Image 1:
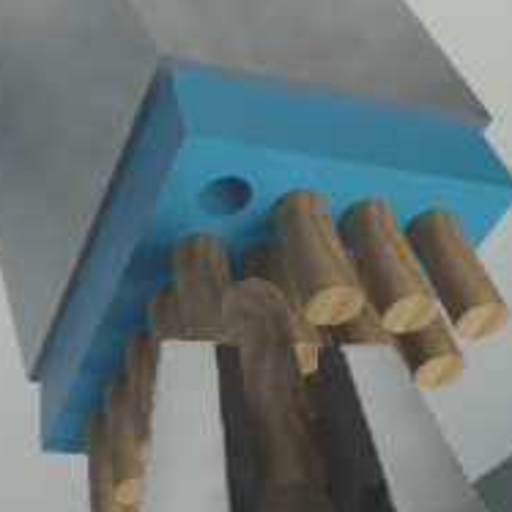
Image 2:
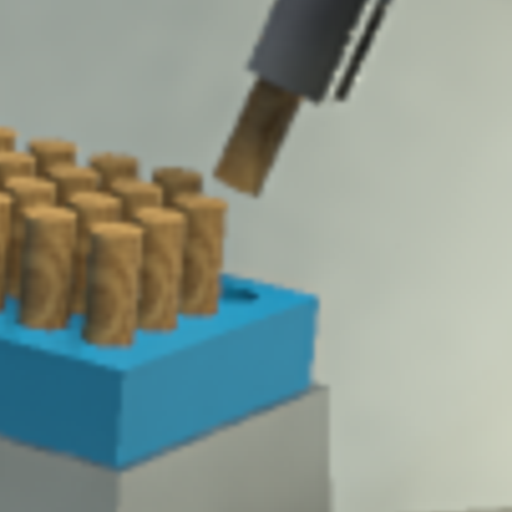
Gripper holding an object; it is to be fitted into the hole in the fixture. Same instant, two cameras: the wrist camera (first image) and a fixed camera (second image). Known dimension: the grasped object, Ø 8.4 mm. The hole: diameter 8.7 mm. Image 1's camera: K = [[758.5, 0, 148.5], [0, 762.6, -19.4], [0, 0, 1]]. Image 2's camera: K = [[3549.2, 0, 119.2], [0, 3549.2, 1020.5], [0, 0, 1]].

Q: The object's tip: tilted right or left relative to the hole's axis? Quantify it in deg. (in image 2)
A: left, 20 degrees

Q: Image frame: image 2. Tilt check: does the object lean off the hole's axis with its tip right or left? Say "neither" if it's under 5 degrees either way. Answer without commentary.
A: left

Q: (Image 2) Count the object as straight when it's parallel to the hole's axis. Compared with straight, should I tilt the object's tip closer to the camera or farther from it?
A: Farther from the camera.

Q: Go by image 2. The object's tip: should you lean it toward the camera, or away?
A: away

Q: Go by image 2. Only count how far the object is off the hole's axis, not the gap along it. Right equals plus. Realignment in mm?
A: 1.0 mm

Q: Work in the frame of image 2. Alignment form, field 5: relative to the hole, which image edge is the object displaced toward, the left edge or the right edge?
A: Left edge

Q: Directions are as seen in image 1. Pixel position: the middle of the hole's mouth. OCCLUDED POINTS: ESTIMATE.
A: (224, 197)

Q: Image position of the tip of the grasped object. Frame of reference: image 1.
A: (252, 306)

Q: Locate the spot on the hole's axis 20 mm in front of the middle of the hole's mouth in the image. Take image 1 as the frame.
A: (257, 314)

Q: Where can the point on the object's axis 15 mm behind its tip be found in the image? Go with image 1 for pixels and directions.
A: (268, 391)

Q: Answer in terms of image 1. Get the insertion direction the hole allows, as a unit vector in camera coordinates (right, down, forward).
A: [-0.13, -0.52, 0.84]

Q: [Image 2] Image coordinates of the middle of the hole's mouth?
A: (232, 294)

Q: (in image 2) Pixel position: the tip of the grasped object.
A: (235, 185)

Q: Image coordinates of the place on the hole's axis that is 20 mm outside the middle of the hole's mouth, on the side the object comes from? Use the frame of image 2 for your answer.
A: (242, 174)

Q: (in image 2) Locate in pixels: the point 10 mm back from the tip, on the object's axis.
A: (261, 128)

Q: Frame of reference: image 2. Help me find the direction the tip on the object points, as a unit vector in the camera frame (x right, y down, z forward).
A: [-0.41, 0.83, 0.37]

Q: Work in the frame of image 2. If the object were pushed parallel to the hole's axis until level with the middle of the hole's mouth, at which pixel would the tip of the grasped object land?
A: (226, 293)

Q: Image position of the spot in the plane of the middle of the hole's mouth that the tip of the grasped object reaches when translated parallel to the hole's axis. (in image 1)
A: (224, 201)
